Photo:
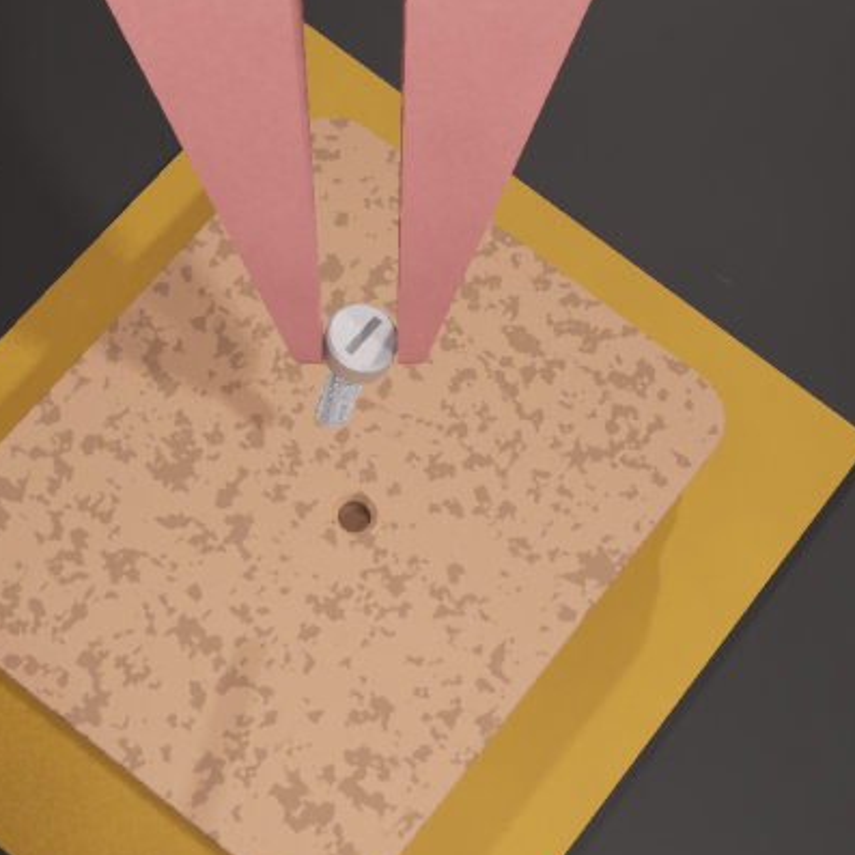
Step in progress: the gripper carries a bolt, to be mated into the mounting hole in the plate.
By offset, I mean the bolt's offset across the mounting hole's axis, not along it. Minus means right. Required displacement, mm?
-5.8 mm
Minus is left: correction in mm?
5.8 mm
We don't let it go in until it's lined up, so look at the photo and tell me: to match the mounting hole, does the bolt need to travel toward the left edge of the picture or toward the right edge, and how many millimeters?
Toward the right edge, 5.8 mm
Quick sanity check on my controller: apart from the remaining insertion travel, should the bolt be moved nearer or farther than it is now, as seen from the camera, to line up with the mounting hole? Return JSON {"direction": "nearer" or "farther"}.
{"direction": "nearer"}
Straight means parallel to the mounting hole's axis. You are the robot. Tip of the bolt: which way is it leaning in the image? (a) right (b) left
b
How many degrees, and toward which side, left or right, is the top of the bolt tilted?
9 degrees, right
